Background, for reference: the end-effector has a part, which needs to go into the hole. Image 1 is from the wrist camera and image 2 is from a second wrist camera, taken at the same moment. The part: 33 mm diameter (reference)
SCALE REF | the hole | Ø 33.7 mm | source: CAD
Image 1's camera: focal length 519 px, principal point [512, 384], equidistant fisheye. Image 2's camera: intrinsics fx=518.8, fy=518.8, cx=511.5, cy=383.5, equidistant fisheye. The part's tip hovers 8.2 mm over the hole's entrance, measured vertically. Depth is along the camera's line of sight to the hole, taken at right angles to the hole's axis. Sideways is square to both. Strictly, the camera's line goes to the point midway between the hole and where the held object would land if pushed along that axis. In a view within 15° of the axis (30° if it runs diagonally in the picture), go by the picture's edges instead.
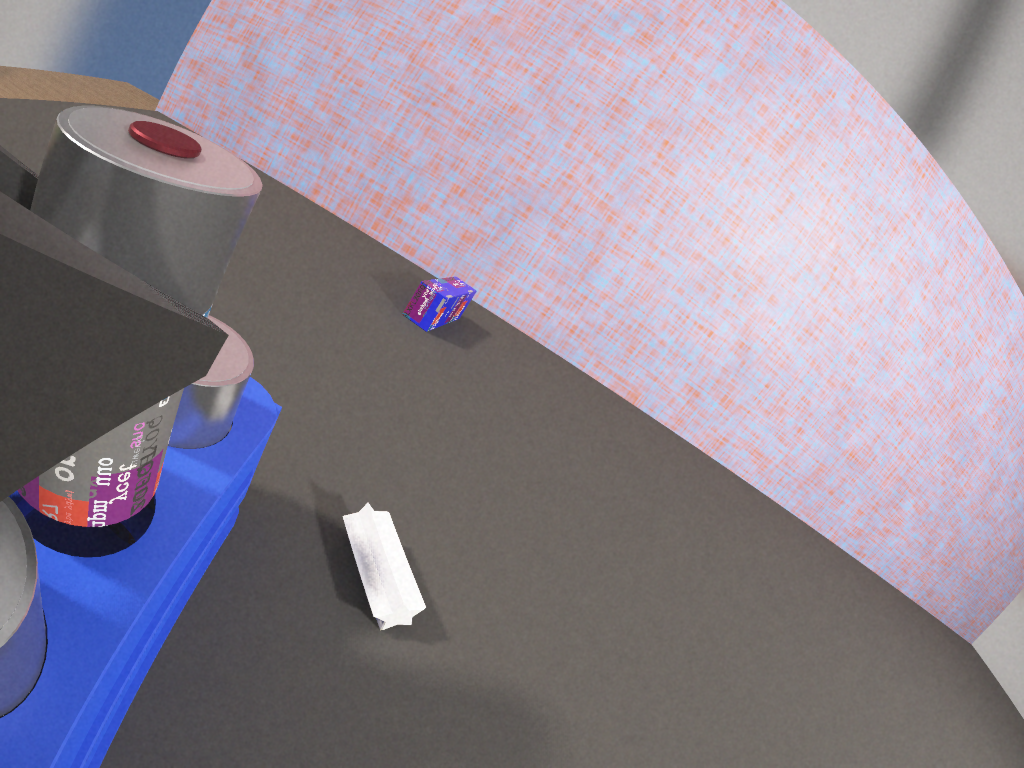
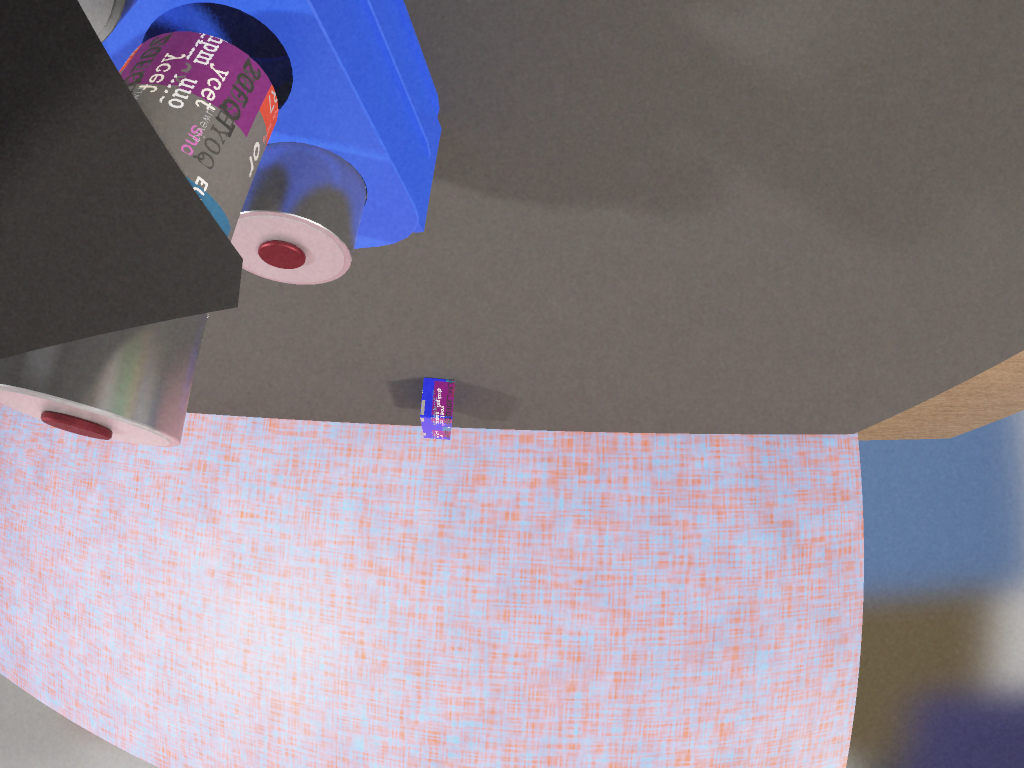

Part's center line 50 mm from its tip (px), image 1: [136, 213]
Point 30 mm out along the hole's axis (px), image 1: [97, 368]
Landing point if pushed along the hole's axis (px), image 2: [214, 70]
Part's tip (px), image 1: [83, 459]
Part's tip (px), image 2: [198, 98]
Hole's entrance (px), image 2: [213, 70]
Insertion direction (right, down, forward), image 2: [0.05, -0.95, 0.30]

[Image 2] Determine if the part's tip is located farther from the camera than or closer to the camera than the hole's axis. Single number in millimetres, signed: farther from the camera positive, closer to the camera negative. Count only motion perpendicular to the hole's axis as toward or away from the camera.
-0.2

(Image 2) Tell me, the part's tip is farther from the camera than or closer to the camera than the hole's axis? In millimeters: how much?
Closer, 0.2 mm
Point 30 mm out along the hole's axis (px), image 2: [152, 189]
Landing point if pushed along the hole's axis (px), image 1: [80, 487]
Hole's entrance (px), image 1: [81, 488]
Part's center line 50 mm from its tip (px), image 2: [95, 348]
